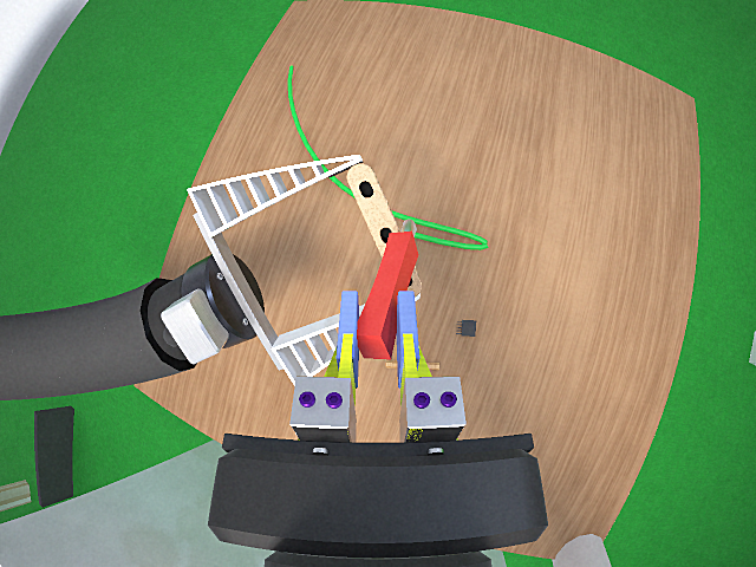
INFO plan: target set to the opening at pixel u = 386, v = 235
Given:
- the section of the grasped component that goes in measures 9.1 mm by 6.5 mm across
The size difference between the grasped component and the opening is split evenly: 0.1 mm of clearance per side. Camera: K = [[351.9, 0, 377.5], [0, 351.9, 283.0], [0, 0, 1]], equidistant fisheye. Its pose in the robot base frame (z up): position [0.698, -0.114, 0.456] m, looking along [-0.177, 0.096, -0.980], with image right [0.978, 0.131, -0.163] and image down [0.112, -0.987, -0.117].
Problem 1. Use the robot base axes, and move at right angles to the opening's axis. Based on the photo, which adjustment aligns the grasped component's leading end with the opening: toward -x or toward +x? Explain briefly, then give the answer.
Move to the right ≈ -12.4 mm, along [0.98, 0.13, -0.15]
Move toward the bottom of the picture ≈ 5.8 mm, along [0.05, -0.90, -0.43]
x: -12.4 × 0.98 + 5.8 × 0.05 = -11.9 mm
=> -x
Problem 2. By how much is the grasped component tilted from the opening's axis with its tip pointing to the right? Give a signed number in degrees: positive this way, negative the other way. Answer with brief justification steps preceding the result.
Tip at (410, 225)
50 mm back along its center line: (389, 292)
If it were straight, that would be at (419, 247)
The difference has a component of 28.2 px to the left
At about 2.41 px/mm, that's 28.2 / 2.41 = 11.7 mm
Its back end leans asin(11.7 / 50) = 14° that way, so its tip points to the right
=> 14
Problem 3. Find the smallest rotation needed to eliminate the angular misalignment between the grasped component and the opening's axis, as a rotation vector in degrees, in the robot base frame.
[-26, 9, 10]
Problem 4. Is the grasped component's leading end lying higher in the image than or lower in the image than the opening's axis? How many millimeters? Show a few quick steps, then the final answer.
Tip at (410, 225), opening at (386, 235)
Gap along the axis ≈ 2.1 mm
Pushed straight in, it lands at (409, 225)
Its miss has a component of 10.5 px toward the top of the picture
Scale that way ≈ 1.81 px/mm
Offset = 10.5 / 1.81 = 5.8 mm
=> higher, 5.8 mm
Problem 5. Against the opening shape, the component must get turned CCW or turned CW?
CCW
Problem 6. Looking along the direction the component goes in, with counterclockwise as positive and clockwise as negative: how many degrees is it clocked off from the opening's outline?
-10°
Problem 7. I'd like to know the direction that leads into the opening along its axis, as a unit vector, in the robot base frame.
[-0.19, 0.41, -0.89]
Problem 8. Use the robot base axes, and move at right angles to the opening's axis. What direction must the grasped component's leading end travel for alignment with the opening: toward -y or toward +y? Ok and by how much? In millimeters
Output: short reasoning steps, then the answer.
Move to the right ≈ -12.4 mm, along [0.98, 0.13, -0.15]
Move toward the bottom of the picture ≈ 5.8 mm, along [0.05, -0.90, -0.43]
y: -12.4 × 0.13 + 5.8 × -0.9 = -6.8 mm
=> -y, 6.8 mm
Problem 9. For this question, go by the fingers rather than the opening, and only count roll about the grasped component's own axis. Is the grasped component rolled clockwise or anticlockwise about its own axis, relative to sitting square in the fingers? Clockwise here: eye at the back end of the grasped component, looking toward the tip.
anticlockwise
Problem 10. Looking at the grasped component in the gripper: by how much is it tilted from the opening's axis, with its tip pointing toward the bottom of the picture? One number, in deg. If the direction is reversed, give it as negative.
-25
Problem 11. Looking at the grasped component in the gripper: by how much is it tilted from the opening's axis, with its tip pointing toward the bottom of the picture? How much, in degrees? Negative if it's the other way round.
-25
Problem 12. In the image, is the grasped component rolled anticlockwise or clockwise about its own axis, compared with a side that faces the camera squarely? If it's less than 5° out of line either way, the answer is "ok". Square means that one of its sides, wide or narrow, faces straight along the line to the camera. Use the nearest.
anticlockwise
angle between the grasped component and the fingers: 14°
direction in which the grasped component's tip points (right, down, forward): [0.24, -0.69, 0.68]
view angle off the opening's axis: 11°
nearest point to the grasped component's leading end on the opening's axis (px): (386, 236)
